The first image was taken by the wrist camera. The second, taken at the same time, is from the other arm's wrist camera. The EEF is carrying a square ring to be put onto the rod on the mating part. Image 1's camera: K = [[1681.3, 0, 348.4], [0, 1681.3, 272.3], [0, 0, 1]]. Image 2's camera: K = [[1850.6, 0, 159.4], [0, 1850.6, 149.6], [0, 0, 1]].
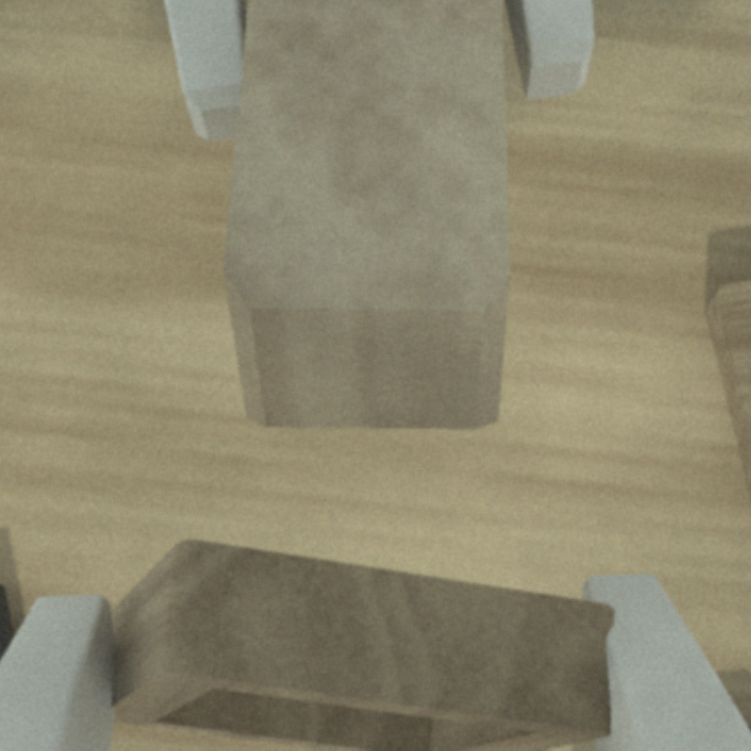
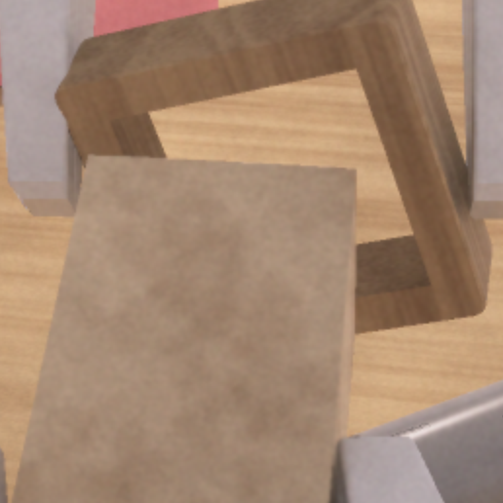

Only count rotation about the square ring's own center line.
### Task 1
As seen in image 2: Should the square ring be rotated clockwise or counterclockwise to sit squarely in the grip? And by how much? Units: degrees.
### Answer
17 deg clockwise

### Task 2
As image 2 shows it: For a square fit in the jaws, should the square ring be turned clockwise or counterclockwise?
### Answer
Clockwise
